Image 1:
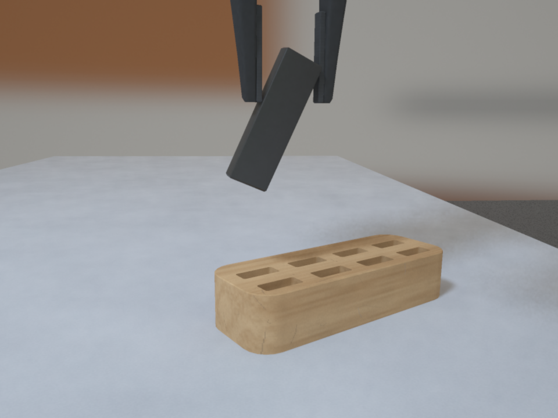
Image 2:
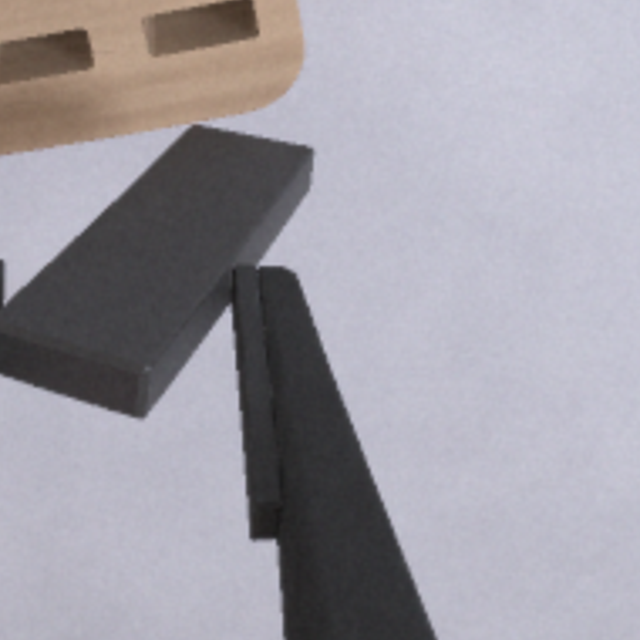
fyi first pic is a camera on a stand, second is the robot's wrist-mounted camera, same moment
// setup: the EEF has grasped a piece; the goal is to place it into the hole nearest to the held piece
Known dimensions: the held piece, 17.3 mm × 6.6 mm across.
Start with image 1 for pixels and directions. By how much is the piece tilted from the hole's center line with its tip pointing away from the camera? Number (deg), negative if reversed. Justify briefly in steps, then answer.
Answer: If it were straight, the piece would be seen about 82° from end-on
It's seen about 85° from end-on
Its rear end leans 85 - 82 = 3° farther from the camera, so its tip points closer to the camera
So: -3
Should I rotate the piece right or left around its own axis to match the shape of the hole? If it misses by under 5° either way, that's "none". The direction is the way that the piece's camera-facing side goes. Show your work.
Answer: Across its tip, its midline runs from (228,176) to (262,190)
Matched to the hole, that would run from (230,177) to (260,189)
So it's rolled about 13° left
So: Right
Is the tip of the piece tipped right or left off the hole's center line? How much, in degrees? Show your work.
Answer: Tip at (245,183)
50 mm back along its center line: (297,68)
If it were straight, that would be at (244,55)
The difference has a component of 52.7 px right
At about 2.56 px/mm, that's 52.7 / 2.56 = 20.6 mm
Its rear end leans asin(20.6 / 50) = 24° that way, so its tip points left
So: Left, 24°
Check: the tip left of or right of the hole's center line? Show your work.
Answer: Tip at (245,183), hole at (257,272)
Gap along the axis ≈ 38.5 mm
Pushed straight in, it lands at (246,273)
Its miss has a component of 11.8 px left
Scale that way ≈ 2.36 px/mm
Offset = 11.8 / 2.36 = 5.0 mm
So: Left
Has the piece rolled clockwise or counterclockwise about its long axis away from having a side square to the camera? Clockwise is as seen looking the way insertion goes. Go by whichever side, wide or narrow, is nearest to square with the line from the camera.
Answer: Counterclockwise
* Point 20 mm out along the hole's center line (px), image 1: (257,227)
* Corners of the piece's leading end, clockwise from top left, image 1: (226,175), (259,188), (264,191), (230,178)
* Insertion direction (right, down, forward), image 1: [-0.01, 0.98, 0.20]
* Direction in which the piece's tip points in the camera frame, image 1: [-0.42, 0.90, 0.11]
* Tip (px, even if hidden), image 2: (251,155)
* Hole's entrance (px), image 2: (200,27)
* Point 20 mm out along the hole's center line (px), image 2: (207,85)
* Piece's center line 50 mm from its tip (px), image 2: (85,347)
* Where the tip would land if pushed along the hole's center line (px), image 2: (231,31)
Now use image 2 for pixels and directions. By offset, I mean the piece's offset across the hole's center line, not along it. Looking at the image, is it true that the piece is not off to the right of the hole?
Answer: No
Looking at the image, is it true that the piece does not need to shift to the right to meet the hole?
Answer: Yes
